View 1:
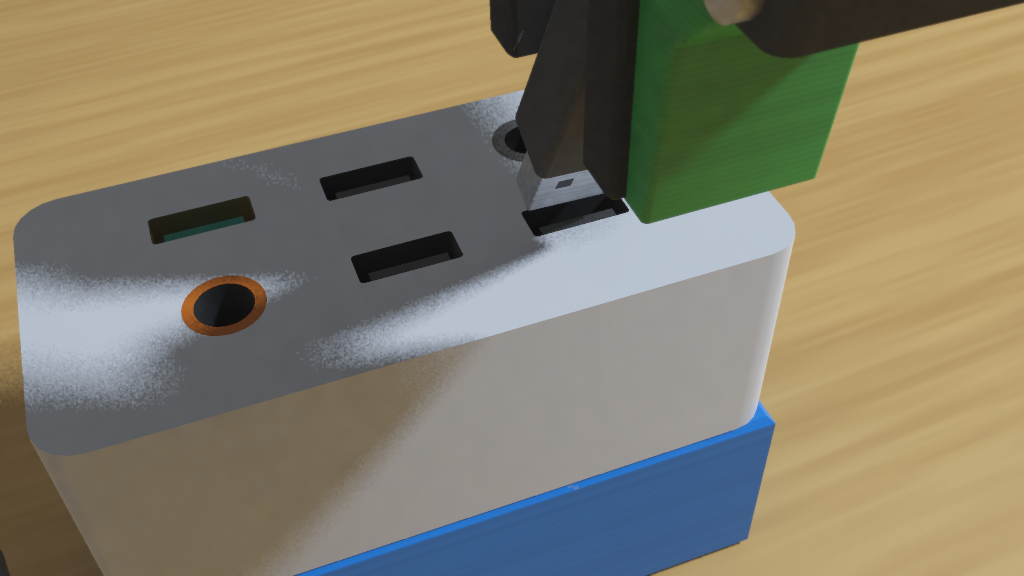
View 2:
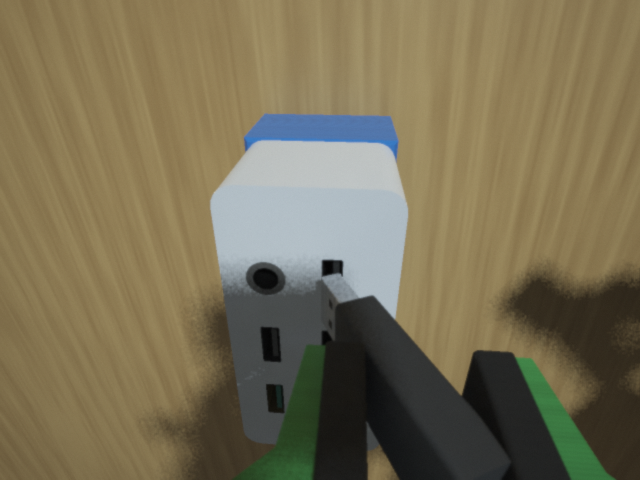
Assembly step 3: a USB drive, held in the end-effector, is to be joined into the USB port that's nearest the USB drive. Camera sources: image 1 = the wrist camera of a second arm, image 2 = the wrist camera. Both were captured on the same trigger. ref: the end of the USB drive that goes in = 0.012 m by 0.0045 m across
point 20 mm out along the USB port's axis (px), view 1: (579, 70)
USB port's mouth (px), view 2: (332, 282)
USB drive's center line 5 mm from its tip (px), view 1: (578, 164)
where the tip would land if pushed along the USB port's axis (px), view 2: (331, 285)
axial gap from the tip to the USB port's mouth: 4.4 mm
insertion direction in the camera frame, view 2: [0.08, -0.49, 0.87]
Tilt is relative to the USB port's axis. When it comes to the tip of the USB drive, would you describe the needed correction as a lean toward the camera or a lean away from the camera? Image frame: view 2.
Toward
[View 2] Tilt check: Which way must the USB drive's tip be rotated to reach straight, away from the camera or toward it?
The tip must be rotated 4° toward the camera.
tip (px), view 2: (330, 297)
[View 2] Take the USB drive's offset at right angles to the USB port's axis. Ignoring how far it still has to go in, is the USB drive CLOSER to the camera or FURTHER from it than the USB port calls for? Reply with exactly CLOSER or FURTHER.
FURTHER
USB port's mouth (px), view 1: (575, 211)
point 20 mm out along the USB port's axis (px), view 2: (326, 345)
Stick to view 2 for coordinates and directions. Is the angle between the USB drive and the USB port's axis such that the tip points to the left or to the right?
left
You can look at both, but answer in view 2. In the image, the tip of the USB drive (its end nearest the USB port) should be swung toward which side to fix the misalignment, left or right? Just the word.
right
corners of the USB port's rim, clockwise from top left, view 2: (321, 259), (343, 260), (341, 303), (321, 302)
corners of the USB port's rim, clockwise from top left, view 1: (520, 212), (613, 187), (630, 211), (535, 237)
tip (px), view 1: (568, 184)
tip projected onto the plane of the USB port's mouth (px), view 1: (567, 212)
